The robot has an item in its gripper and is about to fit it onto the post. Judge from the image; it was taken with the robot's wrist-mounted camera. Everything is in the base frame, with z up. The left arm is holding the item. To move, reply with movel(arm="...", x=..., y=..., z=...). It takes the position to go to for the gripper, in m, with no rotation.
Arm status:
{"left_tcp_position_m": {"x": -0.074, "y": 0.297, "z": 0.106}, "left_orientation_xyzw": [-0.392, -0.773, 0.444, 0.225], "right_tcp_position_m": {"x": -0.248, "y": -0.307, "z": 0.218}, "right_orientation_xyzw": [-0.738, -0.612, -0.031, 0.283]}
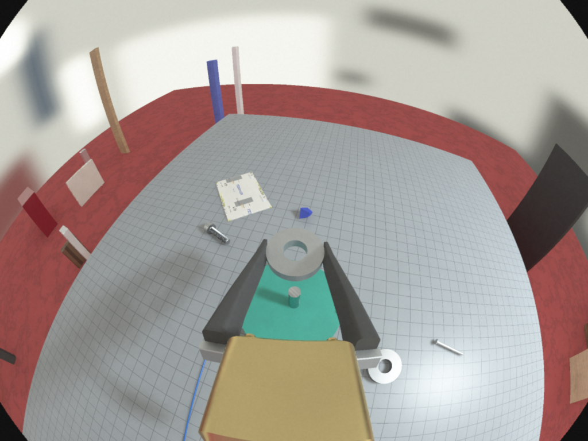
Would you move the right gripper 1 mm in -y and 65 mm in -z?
movel(arm="right", x=-0.248, y=-0.308, z=0.153)

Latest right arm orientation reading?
[-0.738, -0.612, -0.031, 0.283]
